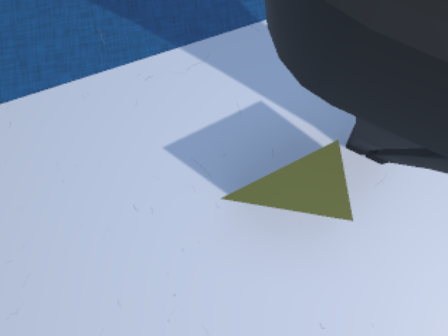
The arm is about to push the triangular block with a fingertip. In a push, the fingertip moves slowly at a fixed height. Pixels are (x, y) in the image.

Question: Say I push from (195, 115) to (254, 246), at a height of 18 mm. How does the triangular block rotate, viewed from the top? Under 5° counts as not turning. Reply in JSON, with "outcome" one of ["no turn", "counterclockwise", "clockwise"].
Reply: {"outcome": "counterclockwise"}
